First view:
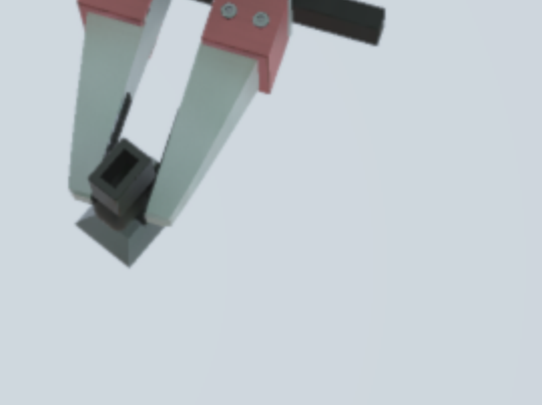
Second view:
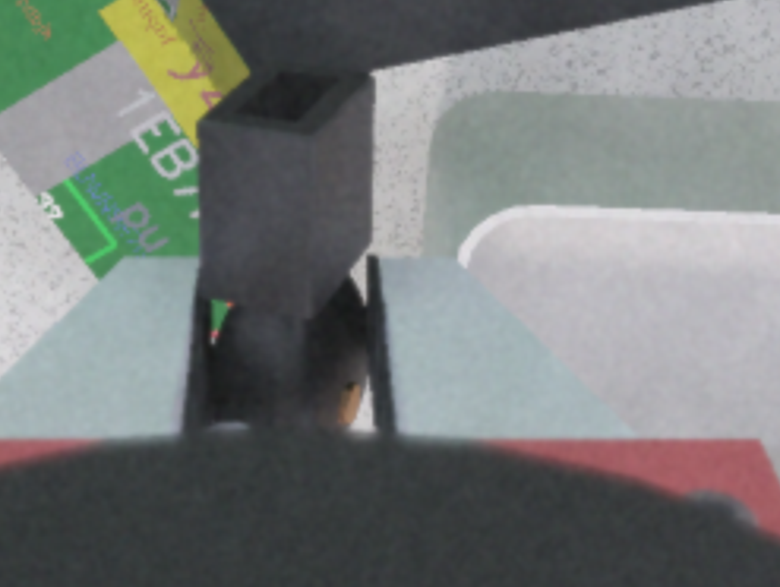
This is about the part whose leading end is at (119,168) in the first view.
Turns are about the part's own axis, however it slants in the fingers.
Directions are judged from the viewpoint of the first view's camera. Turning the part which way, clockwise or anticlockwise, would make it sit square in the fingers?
anticlockwise

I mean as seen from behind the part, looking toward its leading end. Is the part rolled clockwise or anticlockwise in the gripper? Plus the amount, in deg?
anticlockwise, 21.4°

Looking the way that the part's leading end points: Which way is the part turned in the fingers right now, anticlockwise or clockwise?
anticlockwise

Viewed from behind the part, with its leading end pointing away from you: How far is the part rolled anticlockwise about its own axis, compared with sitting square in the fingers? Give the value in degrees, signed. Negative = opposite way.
21.4
